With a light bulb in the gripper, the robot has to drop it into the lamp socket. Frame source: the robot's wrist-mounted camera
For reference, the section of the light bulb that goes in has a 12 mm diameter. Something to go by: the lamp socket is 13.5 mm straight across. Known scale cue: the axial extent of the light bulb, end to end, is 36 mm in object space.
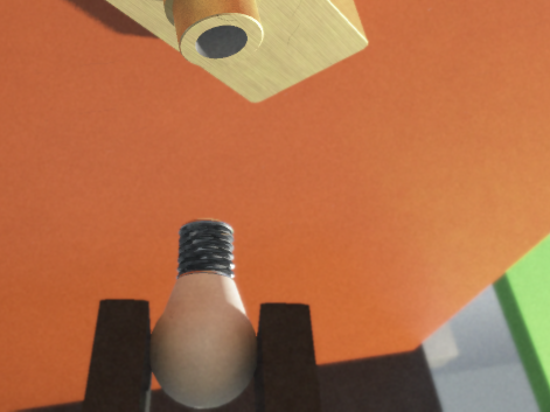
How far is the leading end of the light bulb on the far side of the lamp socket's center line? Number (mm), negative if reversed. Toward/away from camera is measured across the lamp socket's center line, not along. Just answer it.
-5
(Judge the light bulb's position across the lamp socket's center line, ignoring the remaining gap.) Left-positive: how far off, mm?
12 mm
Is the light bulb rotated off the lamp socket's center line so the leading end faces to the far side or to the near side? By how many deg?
2° to the far side
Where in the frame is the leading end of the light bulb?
(206, 229)
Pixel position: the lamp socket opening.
(221, 42)
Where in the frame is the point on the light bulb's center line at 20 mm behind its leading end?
(204, 322)
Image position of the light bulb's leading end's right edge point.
(233, 228)
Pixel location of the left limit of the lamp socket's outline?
(195, 47)
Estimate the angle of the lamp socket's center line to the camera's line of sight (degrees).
53
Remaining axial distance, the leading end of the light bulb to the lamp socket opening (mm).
52 mm
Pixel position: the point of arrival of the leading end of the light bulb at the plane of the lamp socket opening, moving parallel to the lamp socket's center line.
(173, 39)
